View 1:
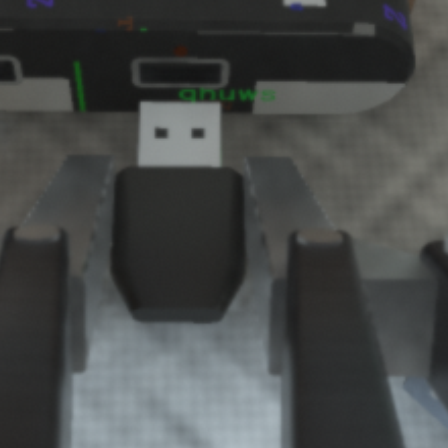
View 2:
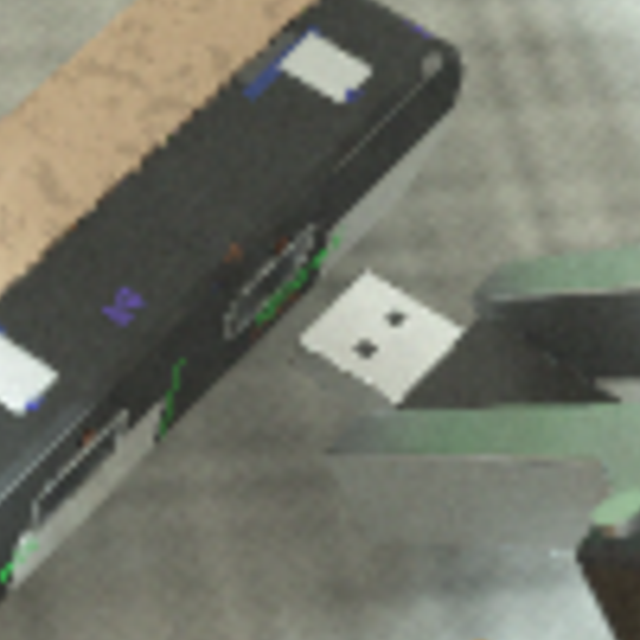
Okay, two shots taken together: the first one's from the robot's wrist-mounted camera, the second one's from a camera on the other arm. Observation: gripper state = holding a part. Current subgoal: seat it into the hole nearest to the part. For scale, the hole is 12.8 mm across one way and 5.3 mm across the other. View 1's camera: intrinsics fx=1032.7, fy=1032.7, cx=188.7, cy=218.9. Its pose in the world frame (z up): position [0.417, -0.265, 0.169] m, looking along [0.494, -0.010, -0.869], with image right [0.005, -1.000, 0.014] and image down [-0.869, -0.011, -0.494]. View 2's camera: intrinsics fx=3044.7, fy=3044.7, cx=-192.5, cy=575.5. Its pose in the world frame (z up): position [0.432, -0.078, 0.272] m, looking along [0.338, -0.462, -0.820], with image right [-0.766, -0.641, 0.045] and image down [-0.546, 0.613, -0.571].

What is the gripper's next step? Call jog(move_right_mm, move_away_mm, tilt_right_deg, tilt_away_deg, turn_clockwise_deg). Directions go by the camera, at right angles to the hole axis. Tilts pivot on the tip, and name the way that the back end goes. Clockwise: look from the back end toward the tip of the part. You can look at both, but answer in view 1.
jog(0.0, 0.2, 0, 0, 0)

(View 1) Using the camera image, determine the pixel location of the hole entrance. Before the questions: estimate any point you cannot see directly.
(180, 73)

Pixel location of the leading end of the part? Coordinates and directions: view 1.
(179, 110)

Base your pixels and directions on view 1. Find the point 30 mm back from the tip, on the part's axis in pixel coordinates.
(177, 291)

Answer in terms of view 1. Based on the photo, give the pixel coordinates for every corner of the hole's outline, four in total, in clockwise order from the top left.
(138, 61), (222, 62), (221, 84), (139, 83)

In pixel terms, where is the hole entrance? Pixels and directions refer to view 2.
(269, 282)

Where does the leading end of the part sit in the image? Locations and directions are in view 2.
(327, 318)

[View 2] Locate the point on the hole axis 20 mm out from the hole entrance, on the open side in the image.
(437, 388)

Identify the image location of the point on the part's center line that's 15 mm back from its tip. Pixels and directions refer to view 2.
(455, 398)

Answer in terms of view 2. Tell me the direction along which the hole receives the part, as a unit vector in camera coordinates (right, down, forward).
[-0.77, -0.55, 0.34]

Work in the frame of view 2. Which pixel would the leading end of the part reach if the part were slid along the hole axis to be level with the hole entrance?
(269, 281)

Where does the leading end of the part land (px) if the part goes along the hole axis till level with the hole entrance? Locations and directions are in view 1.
(180, 72)
